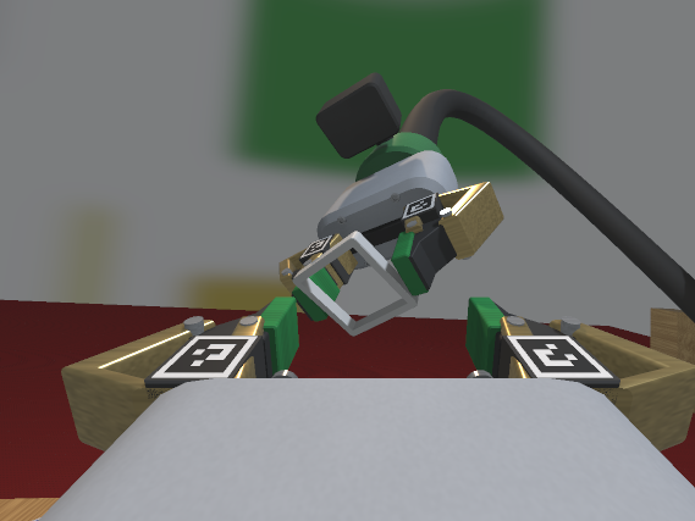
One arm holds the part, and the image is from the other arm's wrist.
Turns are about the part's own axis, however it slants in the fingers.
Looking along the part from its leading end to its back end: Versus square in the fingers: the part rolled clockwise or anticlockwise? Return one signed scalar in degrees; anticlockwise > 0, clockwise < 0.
13
